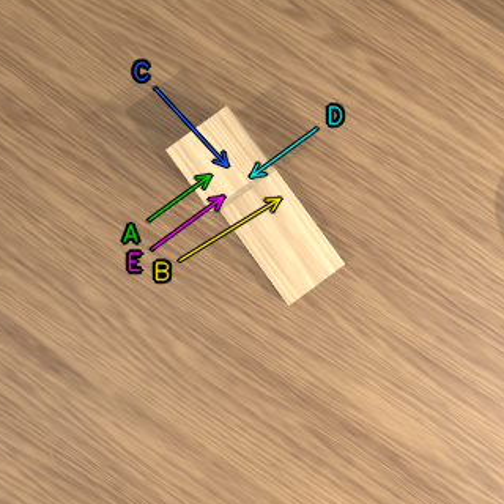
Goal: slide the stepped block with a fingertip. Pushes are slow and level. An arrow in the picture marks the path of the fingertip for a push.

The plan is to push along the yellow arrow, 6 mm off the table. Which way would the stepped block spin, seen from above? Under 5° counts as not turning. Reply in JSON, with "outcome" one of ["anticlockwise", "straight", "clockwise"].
{"outcome": "anticlockwise"}
